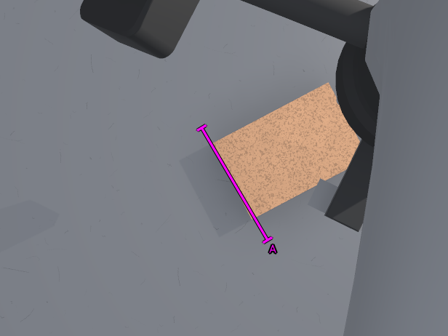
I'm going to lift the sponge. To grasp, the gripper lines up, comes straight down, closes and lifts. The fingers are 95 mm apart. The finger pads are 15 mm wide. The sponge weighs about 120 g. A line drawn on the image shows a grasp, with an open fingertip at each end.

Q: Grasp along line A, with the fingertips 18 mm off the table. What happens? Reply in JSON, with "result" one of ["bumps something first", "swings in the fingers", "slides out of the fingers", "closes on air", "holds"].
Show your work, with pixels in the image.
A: Open fingertips: (201, 127) and (267, 240)
Way in: clear.
The fingers overlap it by 9 mm from their tips.
Width at the pads: 61 mm
Once gripped, the pads press on it head-on.
Weight: about 120 g
Center of mass: (289, 151), 45 mm horizontally from the middle of where it's gripped
The pads can hold that.
Answer: {"result": "holds"}
